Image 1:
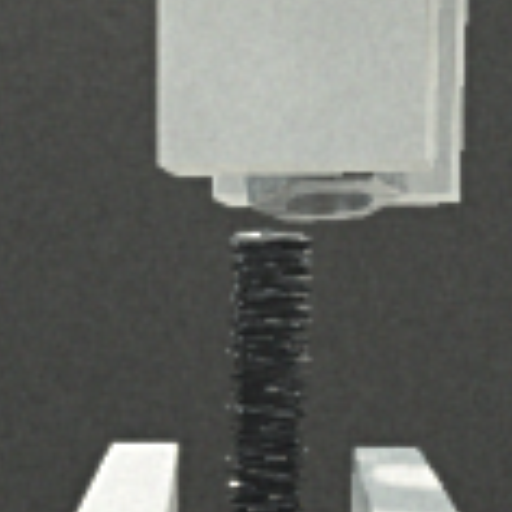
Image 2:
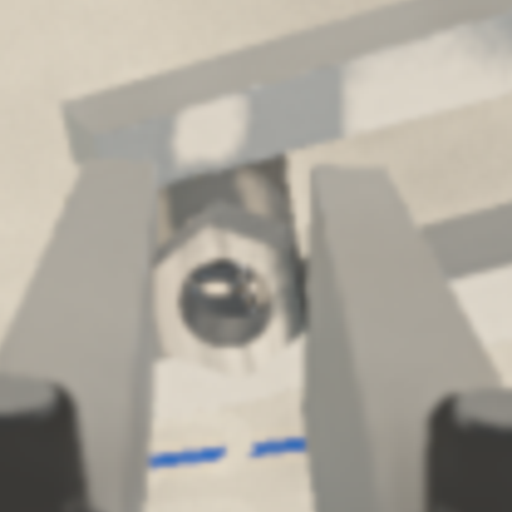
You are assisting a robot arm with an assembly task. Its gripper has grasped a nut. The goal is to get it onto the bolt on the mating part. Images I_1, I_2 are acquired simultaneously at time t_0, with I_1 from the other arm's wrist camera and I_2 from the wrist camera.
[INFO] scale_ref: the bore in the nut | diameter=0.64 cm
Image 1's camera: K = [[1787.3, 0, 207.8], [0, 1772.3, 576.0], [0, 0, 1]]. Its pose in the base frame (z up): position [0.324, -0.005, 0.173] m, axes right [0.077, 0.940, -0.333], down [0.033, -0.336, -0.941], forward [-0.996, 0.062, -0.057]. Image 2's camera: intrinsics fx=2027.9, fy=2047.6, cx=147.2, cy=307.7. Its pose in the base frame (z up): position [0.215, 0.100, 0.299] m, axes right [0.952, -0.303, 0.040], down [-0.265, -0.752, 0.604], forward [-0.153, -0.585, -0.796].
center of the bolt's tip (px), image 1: (272, 235)
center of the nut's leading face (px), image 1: (327, 203)
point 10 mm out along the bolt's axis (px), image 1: (275, 92)
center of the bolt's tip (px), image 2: (214, 323)
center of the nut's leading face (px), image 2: (233, 275)
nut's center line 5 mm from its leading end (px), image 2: (226, 303)
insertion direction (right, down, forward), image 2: [0.03, -0.29, 0.96]
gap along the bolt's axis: 2.1 mm
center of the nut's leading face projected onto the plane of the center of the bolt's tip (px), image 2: (233, 266)
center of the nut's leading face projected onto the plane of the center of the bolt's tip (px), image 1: (326, 233)

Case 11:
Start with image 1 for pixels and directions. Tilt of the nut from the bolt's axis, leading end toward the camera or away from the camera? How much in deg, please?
toward, 7°

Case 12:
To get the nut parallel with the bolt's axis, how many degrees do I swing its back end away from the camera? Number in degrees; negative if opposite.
-7

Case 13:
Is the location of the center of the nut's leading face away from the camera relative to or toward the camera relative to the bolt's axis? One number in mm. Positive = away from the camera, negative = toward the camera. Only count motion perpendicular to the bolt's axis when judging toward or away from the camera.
-1.9

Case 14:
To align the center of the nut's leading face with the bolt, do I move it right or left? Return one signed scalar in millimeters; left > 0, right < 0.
3.8

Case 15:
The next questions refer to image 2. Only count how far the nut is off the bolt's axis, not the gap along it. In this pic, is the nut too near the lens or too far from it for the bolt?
Too near

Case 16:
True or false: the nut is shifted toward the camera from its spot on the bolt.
True

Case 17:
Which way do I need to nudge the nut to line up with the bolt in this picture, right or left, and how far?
Left, 1.4 mm

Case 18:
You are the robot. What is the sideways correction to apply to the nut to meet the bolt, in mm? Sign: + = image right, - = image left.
-1.4 mm

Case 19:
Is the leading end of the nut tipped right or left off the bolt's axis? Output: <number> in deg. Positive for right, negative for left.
6

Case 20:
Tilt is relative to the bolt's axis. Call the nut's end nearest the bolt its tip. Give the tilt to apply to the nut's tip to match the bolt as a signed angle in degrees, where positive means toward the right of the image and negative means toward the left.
-6°
